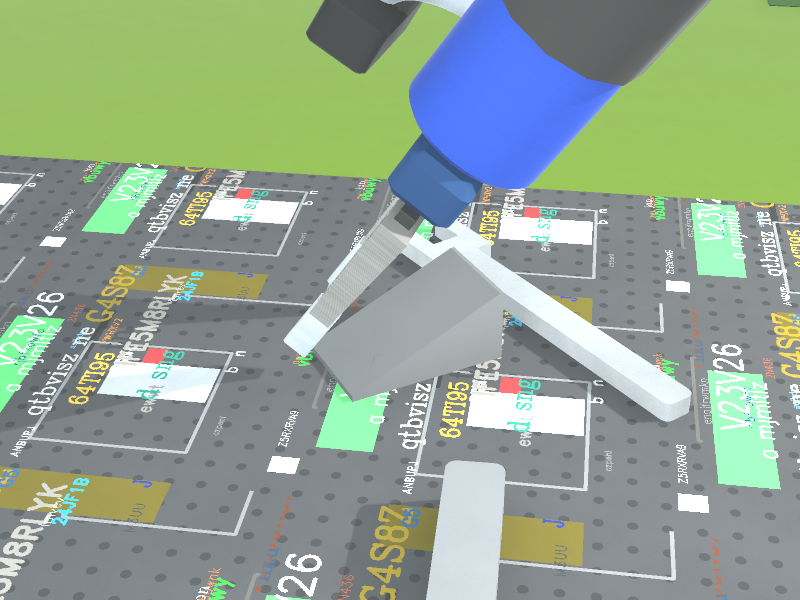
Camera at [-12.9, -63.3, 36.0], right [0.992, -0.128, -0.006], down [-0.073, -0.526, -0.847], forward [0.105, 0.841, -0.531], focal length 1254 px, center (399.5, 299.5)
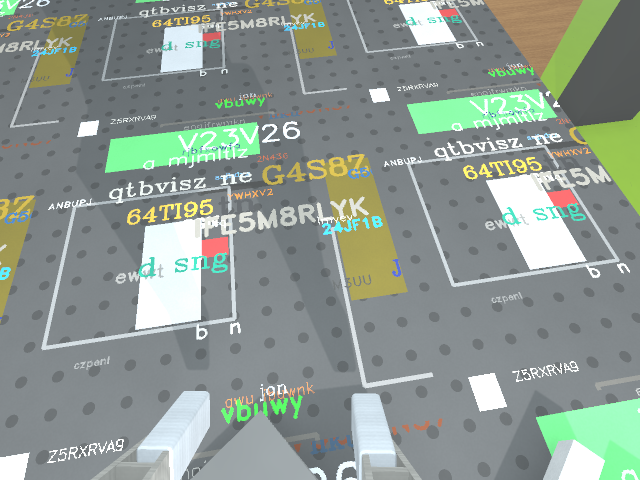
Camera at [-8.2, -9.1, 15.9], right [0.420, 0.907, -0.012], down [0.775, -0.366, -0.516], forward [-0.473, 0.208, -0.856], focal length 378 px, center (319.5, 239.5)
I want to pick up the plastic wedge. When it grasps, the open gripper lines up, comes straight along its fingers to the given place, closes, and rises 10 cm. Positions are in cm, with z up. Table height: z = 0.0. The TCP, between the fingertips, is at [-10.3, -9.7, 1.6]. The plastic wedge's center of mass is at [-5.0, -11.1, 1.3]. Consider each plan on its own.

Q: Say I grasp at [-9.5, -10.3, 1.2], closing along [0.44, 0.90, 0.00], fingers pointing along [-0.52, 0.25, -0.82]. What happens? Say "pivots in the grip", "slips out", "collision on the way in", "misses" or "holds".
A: slips out

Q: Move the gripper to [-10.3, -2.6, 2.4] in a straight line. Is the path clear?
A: Yes

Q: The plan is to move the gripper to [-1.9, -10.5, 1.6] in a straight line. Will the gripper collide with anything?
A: Yes.

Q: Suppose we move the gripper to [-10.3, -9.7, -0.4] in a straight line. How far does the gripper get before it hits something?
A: About 1.3 cm

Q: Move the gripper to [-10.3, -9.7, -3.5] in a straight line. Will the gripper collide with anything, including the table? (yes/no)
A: yes
